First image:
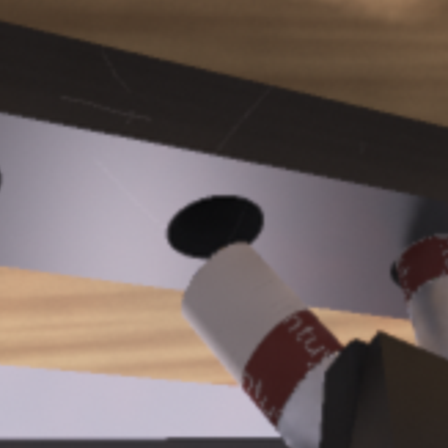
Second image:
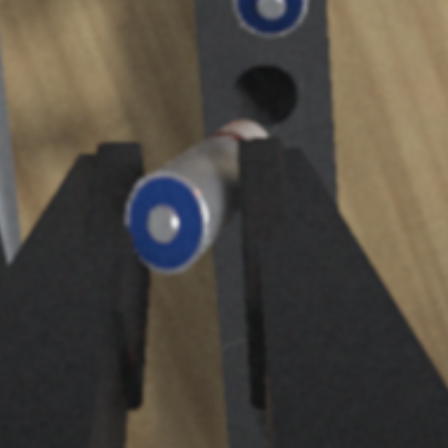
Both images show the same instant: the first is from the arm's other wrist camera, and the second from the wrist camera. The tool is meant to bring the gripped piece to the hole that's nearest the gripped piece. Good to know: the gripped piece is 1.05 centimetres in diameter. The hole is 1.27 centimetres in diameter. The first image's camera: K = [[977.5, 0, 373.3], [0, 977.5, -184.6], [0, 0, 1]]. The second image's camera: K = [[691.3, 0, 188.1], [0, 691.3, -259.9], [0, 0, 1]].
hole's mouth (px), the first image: [215, 227]
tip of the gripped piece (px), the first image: [216, 279]
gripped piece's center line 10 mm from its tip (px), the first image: [269, 340]
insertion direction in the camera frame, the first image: [-0.22, -0.51, 0.83]
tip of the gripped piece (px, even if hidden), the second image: [244, 154]
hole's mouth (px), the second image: [265, 95]
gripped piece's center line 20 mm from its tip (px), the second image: [215, 178]
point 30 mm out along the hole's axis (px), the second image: [283, 218]
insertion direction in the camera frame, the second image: [0.02, -0.10, 0.99]
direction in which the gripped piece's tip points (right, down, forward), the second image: [0.29, 0.35, 0.89]
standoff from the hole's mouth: 11.4 mm
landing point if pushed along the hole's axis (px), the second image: [241, 113]
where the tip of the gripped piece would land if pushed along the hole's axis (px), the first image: [208, 198]
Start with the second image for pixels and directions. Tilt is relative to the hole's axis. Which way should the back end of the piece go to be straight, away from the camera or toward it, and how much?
Away from the camera, 29 degrees.
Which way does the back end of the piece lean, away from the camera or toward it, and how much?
Toward the camera, 29 degrees.
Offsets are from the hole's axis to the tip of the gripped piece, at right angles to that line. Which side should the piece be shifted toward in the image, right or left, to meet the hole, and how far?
Right, 5.0 mm
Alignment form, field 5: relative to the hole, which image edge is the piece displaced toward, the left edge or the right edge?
Left edge
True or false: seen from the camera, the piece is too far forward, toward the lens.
False
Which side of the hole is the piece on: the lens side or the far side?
the far side
